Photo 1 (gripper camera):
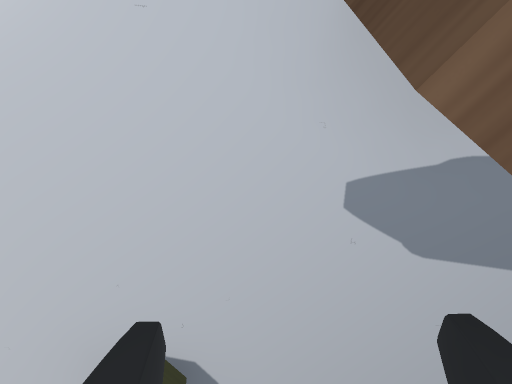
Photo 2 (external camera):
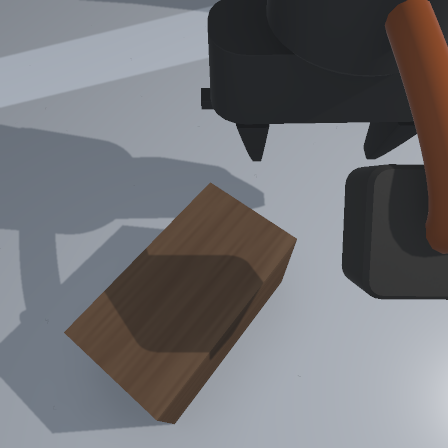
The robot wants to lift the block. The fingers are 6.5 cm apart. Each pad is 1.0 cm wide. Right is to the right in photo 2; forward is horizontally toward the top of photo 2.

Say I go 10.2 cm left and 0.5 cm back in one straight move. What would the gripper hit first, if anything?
Nothing
